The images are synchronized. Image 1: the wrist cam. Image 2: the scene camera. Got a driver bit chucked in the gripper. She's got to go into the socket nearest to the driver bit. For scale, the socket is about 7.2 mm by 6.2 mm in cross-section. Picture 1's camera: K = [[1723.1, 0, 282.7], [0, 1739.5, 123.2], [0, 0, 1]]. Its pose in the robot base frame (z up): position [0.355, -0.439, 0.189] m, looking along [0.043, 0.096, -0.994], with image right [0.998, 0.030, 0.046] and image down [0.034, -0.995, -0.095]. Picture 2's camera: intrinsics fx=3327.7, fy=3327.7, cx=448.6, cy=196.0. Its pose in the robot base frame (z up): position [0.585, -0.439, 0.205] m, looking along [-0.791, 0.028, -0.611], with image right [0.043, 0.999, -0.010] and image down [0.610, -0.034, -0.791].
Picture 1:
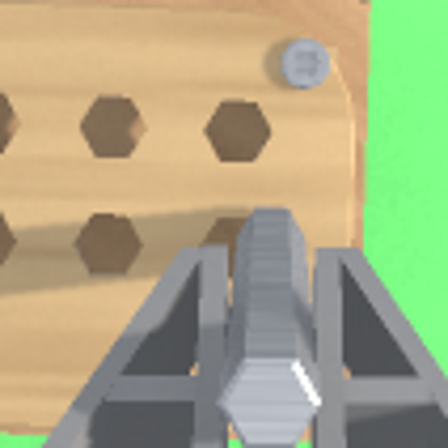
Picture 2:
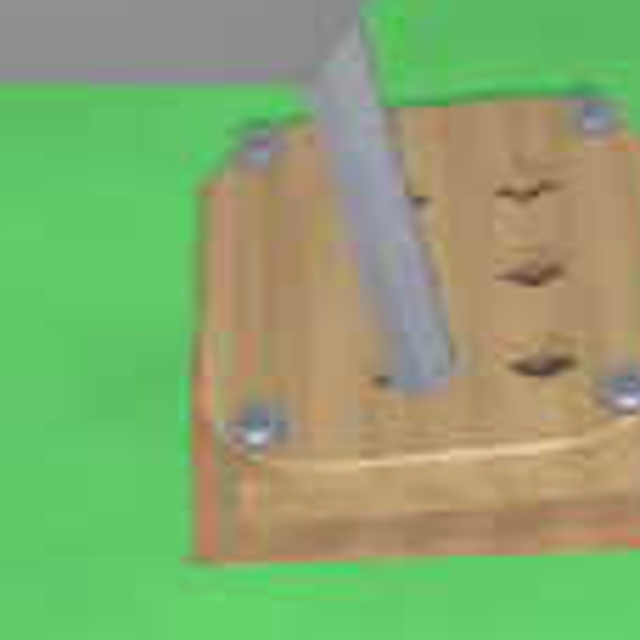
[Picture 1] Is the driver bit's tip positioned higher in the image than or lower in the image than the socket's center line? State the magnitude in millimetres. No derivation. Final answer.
1.4 mm higher

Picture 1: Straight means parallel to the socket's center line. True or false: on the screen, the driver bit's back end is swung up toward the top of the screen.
False

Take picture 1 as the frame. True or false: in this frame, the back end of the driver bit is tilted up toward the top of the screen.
False

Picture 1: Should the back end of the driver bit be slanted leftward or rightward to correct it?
It should be slanted rightward.

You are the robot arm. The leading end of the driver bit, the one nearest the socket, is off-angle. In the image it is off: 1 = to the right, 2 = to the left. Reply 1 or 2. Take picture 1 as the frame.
1
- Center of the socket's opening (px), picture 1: [234, 248]
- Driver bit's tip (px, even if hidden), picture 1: [271, 236]
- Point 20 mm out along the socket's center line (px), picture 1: [237, 261]
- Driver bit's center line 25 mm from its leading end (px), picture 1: [270, 286]
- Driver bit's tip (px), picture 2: [424, 375]
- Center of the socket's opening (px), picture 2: [408, 367]
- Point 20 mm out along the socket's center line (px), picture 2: [385, 192]
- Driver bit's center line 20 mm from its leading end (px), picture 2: [372, 197]
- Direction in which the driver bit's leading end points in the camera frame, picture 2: [0.22, 0.79, 0.58]
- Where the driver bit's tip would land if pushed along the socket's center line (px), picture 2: [426, 393]
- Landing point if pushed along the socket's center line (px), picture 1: [270, 235]

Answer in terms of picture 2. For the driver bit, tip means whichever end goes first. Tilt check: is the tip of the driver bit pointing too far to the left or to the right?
right

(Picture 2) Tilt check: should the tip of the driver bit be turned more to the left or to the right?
left
